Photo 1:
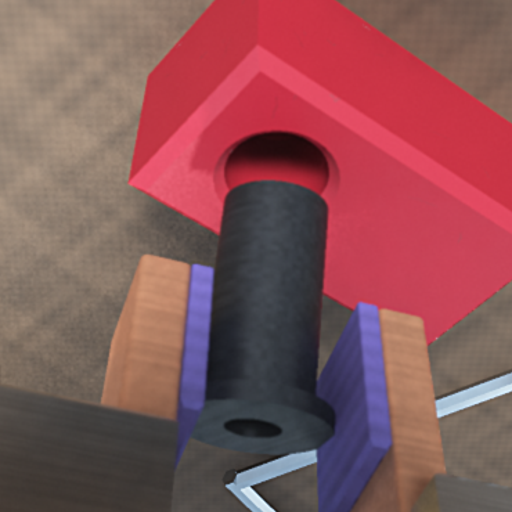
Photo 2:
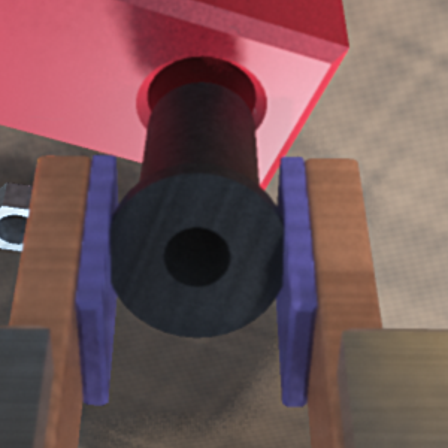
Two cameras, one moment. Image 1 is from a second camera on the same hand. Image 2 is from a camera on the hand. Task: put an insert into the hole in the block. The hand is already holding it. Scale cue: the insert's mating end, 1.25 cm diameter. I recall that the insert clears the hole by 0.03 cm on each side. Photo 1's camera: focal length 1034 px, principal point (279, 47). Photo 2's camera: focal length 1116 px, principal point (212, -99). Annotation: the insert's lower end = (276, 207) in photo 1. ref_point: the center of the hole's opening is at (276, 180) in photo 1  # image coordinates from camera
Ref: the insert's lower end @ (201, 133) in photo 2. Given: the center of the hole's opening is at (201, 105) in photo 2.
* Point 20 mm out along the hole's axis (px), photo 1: (276, 304)
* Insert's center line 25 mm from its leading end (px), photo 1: (253, 419)
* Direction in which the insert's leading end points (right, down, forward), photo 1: [0.09, -0.79, 0.61]
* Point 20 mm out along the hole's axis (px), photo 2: (200, 241)
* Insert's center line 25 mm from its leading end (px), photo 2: (197, 251)
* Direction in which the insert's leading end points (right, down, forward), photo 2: [0.01, -0.24, 0.97]
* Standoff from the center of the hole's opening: 5 mm
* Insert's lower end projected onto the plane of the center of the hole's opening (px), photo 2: (201, 104)
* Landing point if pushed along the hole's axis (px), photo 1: (276, 181)
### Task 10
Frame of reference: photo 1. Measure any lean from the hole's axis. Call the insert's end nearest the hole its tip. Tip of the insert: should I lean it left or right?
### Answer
Left.
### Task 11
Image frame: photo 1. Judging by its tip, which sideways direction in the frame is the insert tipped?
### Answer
Right
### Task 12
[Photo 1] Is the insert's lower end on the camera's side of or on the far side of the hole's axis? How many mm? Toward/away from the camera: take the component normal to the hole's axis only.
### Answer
0 mm
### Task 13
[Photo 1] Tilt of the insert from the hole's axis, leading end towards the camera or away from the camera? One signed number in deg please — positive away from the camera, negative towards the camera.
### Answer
-19
